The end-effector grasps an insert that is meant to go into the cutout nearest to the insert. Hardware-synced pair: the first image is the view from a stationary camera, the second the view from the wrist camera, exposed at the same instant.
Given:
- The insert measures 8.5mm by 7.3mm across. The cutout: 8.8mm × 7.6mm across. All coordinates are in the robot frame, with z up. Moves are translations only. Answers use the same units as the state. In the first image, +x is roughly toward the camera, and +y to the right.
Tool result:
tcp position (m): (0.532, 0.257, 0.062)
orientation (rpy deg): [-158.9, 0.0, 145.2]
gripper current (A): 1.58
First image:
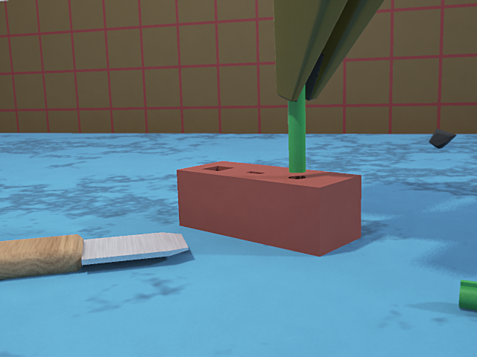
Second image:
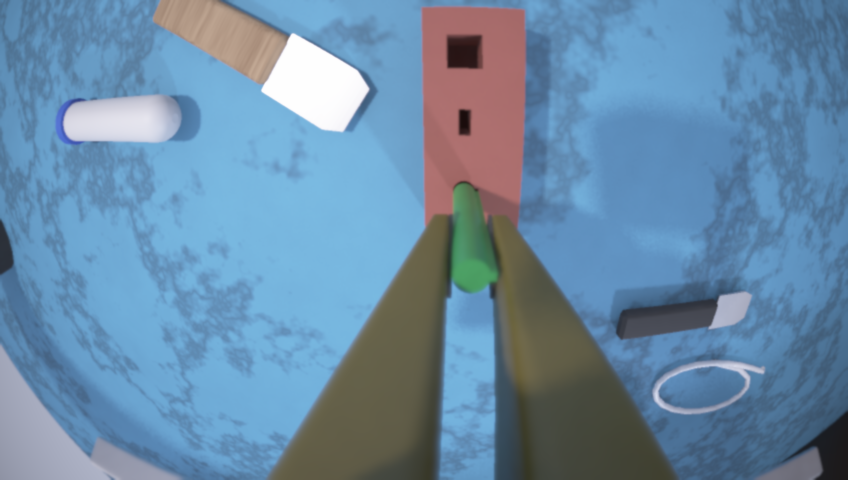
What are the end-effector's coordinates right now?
(0.532, 0.257, 0.062)

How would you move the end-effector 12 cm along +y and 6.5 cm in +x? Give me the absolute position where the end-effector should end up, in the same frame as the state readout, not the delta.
(0.597, 0.377, 0.062)
